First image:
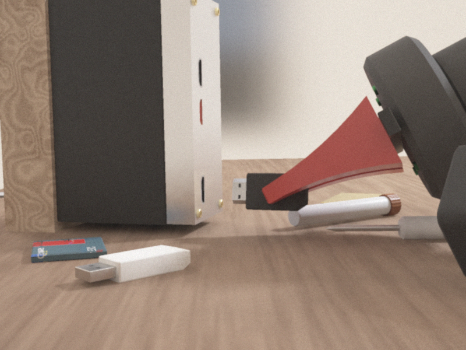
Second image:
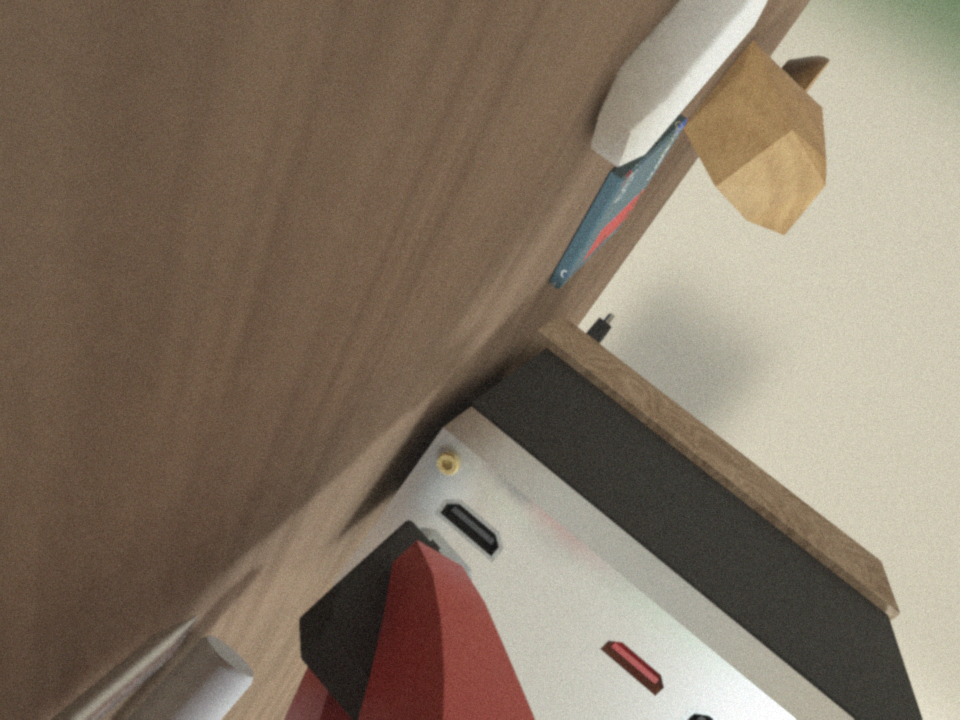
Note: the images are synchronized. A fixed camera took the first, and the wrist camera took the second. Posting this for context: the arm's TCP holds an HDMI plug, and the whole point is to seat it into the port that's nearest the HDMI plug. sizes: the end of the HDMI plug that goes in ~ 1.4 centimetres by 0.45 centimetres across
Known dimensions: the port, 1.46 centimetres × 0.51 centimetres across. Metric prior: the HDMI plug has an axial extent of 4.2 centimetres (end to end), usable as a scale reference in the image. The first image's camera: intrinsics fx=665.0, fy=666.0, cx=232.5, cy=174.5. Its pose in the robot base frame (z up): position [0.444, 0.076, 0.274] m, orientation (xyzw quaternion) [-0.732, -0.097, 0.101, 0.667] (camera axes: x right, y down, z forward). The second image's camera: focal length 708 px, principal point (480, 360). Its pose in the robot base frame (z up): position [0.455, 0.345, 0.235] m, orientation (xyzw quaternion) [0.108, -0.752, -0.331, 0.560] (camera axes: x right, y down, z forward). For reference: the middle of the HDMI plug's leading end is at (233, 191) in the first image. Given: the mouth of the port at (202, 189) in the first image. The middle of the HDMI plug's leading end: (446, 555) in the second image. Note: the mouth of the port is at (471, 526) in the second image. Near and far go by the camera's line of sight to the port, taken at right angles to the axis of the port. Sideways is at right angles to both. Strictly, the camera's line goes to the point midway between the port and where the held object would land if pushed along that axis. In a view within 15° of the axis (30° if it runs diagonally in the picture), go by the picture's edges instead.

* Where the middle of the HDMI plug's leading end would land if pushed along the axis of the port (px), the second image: (481, 513)

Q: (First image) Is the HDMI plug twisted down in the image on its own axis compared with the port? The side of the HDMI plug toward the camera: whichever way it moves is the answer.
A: No
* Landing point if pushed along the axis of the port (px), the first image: (200, 190)
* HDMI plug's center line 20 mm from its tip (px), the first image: (268, 191)
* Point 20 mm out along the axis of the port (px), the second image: (433, 571)
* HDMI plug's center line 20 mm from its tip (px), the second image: (405, 604)

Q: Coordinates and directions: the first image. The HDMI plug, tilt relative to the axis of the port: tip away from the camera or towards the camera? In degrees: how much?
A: 6 degrees away

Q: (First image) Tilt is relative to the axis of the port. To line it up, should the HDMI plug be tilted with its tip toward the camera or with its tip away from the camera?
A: Tilt it 6° with its tip toward the camera.

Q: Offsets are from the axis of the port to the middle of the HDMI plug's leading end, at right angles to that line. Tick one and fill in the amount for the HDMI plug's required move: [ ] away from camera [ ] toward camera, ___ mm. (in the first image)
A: Away from camera, 4.1 mm

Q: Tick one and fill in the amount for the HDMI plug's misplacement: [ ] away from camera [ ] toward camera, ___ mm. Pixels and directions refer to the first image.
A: Toward camera, 4.1 mm
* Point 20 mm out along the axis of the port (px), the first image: (236, 190)
